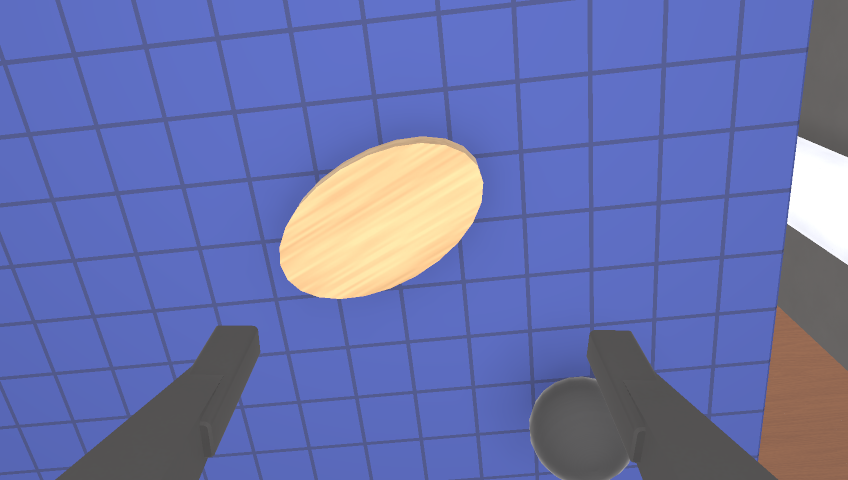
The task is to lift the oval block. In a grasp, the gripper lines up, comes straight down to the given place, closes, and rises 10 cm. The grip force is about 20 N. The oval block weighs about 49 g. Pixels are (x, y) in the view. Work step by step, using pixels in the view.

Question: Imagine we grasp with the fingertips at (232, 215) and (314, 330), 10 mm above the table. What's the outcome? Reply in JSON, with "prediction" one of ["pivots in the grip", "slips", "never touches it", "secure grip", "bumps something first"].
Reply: Way in: clear.
Between the pads: nothing. They close 4 mm to the side of it.
Answer: {"prediction": "never touches it"}
